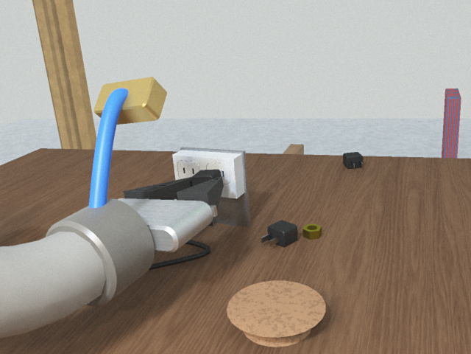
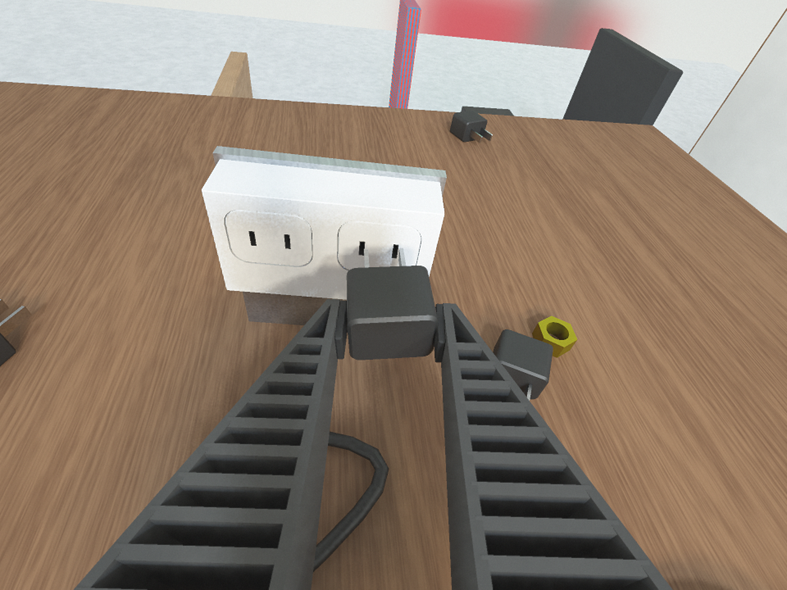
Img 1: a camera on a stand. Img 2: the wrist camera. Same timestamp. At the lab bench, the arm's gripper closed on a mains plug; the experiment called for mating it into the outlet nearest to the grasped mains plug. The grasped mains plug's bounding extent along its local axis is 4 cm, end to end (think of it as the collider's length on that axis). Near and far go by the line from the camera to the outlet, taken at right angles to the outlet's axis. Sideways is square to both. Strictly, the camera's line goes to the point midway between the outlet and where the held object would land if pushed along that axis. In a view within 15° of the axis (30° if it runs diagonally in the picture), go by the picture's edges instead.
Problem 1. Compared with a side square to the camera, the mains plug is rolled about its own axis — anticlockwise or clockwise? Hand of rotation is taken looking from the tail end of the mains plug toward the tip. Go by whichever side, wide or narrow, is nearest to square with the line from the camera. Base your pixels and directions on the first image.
clockwise
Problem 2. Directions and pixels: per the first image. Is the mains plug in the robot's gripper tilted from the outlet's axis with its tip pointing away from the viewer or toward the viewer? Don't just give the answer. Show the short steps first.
If it were straight, the mains plug would be seen about 35° from end-on
It's seen about 31° from end-on
Its tail end leans 35 - 31 = 4° toward the viewer, so its tip points away from the viewer
Answer: away
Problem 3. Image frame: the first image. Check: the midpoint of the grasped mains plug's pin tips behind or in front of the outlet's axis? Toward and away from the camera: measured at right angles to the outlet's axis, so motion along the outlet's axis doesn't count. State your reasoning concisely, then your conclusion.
The first image: tip at (217, 173), outlet at (218, 173)
The second image: tip at (383, 254), outlet at (378, 249)
Let g be the gap along the axis, d the offset away from the first image's camera, and s the offset downward in the first image
s ≈ -1.2 mm
In the first image it looks 0.7 mm out along the axis: 0.57 g + 0.82 d = 0.7
In the second image it looks 1.9 mm across the axis (right is positive): -0.86 d + 0.5 s = 1.9
Solving: g = 5.4 mm, d = -2.9 mm
Answer: in front
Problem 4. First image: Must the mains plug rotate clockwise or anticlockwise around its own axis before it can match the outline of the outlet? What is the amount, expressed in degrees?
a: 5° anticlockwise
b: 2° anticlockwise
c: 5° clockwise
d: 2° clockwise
c
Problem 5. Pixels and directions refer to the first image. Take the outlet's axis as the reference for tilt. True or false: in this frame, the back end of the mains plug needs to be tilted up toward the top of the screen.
True
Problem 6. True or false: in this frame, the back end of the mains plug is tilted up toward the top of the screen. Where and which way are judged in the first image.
False
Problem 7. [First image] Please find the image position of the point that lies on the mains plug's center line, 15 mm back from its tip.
(211, 177)
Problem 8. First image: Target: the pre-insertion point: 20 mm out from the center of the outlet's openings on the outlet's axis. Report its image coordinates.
(209, 179)
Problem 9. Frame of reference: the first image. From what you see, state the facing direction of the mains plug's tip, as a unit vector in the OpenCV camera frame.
[0.37, -0.33, 0.87]
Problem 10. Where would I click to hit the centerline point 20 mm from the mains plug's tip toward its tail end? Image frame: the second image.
(387, 293)
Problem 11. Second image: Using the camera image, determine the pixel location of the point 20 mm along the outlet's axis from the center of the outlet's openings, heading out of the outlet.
(377, 287)
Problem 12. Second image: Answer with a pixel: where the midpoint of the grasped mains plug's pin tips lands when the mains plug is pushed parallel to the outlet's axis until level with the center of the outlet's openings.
(383, 244)
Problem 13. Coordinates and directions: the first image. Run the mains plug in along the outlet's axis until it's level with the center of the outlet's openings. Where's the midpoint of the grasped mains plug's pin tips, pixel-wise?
(219, 171)
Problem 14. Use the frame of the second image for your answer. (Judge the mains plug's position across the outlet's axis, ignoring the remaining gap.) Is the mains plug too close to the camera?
Yes.
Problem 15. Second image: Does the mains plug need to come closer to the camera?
No.
